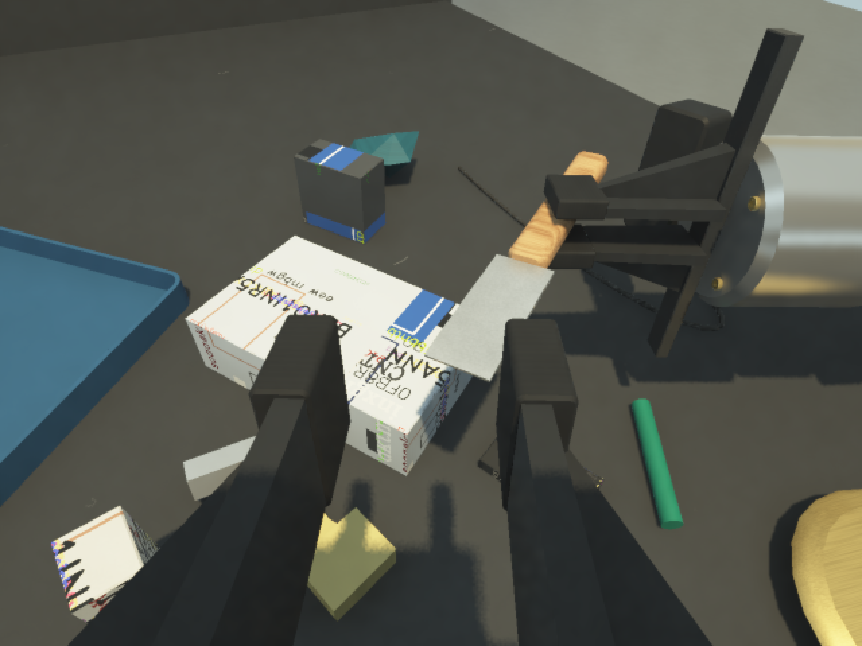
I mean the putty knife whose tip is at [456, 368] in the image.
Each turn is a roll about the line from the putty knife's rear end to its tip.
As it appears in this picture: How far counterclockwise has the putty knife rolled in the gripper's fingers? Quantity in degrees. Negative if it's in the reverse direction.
0
